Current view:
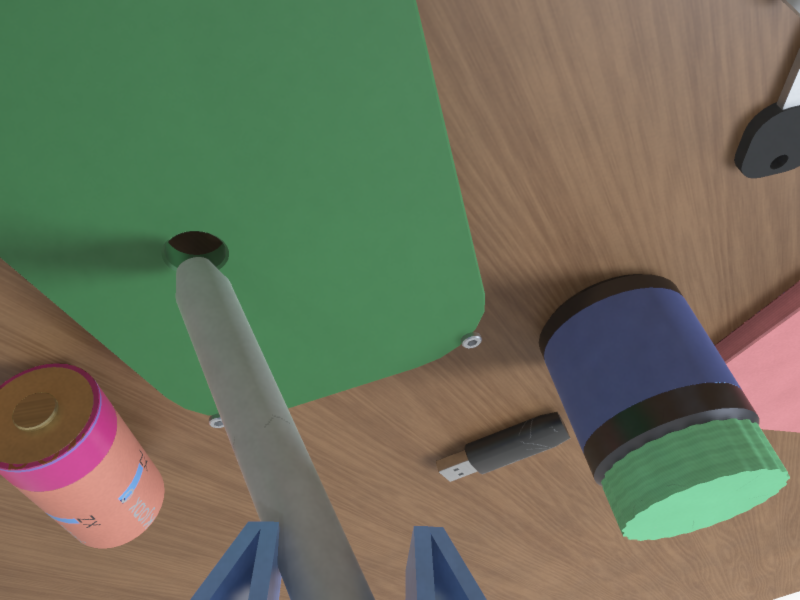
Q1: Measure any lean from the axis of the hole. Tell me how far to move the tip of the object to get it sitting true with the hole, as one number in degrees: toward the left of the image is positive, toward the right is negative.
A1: -15°

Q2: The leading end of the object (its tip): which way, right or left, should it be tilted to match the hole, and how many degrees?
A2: Right, 15°
